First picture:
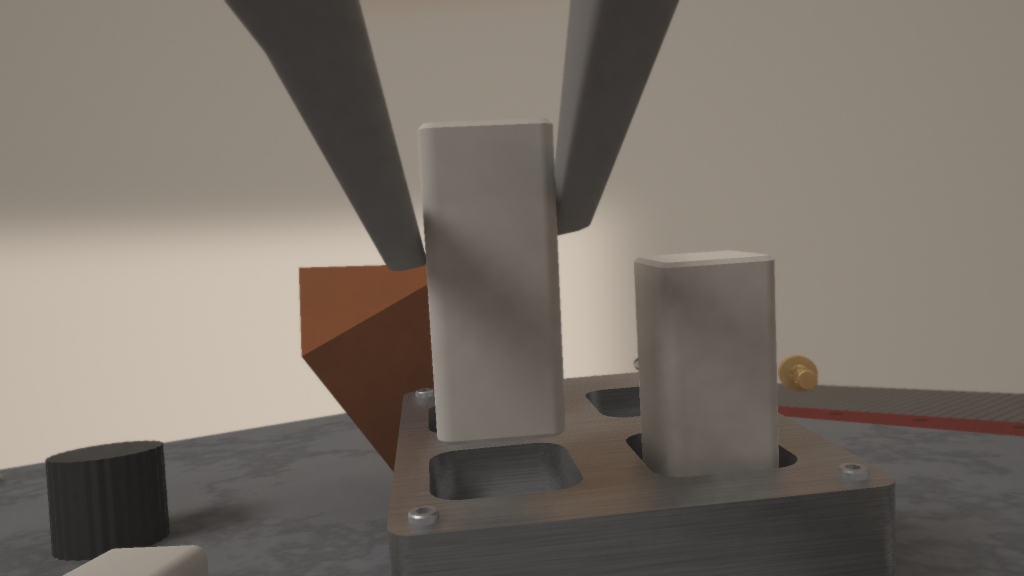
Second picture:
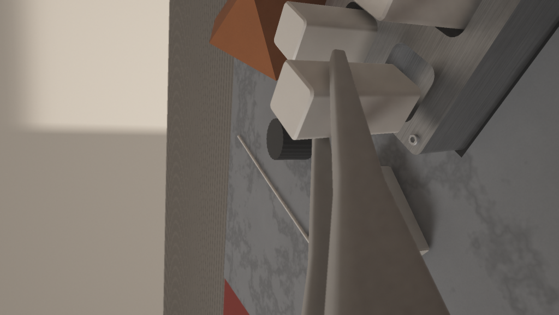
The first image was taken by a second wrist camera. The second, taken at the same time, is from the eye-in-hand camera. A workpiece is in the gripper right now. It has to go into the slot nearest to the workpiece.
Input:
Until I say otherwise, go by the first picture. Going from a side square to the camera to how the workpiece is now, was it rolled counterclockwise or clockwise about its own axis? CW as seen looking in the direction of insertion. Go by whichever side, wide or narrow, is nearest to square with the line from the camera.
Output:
Counterclockwise
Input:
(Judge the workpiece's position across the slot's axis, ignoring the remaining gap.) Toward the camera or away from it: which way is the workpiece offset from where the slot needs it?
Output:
Toward
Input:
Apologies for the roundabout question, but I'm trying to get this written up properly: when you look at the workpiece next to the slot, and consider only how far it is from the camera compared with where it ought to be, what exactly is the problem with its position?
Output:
It's too close to the camera
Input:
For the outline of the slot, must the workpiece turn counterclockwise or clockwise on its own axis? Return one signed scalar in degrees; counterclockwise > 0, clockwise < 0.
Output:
0
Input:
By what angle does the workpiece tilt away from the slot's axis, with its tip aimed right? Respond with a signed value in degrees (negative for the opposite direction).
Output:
-1
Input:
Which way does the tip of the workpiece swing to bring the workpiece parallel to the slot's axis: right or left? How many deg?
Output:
1° right
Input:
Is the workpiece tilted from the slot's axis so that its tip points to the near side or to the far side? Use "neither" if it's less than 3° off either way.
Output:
neither
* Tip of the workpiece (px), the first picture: (497, 424)
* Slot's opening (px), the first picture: (502, 468)
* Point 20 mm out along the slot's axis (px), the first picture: (494, 358)
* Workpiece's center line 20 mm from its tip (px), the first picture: (491, 304)
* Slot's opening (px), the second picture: (402, 82)
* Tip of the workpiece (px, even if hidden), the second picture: (395, 98)
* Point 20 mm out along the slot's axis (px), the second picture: (364, 82)
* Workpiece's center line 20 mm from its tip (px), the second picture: (354, 98)
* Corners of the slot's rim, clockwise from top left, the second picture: (397, 37), (439, 72), (406, 127), (371, 91)
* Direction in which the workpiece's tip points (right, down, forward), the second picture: [0.86, -0.09, 0.50]
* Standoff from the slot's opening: 10.9 mm
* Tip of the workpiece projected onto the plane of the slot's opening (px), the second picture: (415, 98)
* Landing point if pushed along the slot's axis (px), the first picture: (501, 487)
